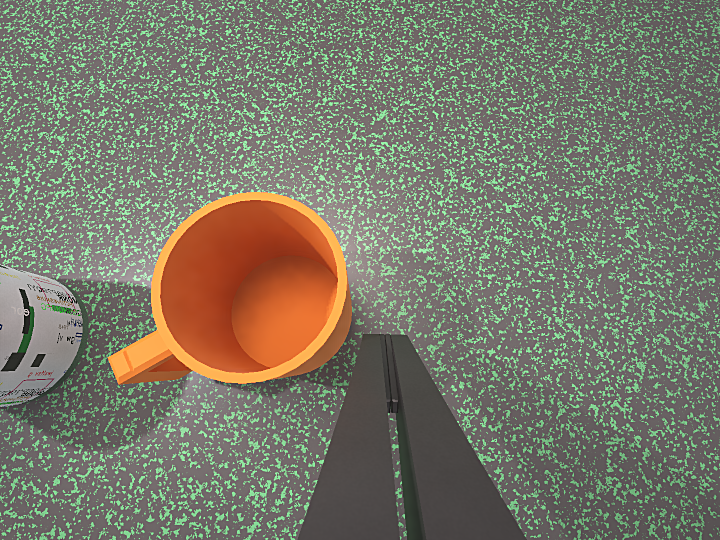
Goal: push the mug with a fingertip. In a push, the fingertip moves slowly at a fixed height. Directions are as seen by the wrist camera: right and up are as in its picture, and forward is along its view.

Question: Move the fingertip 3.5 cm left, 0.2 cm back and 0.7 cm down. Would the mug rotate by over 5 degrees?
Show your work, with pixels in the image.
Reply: The push goes from [384, 338] to [302, 355].
In the image, it goes mostly left.
The center of mass is at [266, 307]. Projected to the push's height, it's at [253, 300].
The push's line passes below the center of mass.
Pushing left, below the center of mass, turns it clockwise.
Answer: Yes

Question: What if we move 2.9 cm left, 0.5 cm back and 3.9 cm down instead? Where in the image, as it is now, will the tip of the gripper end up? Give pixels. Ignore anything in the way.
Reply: [315, 433]

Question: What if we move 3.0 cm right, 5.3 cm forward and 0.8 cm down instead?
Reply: [429, 334]

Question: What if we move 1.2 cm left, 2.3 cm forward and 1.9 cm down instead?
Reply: [356, 368]
